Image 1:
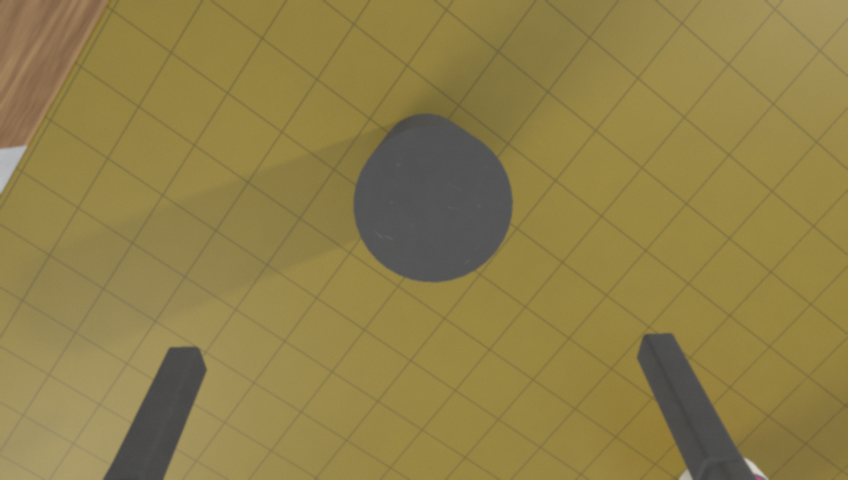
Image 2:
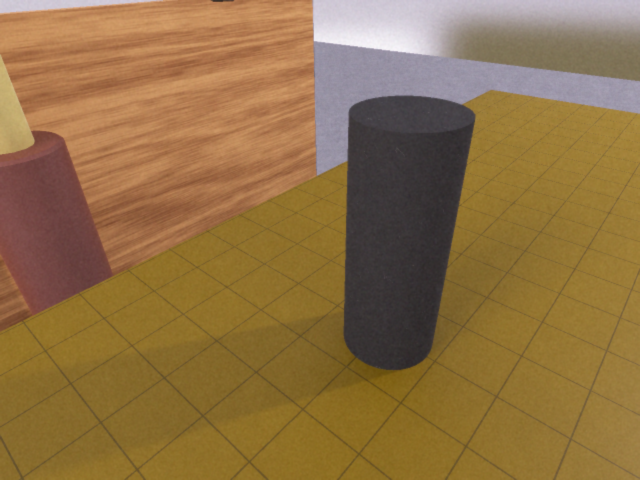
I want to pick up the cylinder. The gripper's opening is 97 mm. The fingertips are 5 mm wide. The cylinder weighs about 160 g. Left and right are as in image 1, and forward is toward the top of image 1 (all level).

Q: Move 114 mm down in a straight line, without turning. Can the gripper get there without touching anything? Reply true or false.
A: true
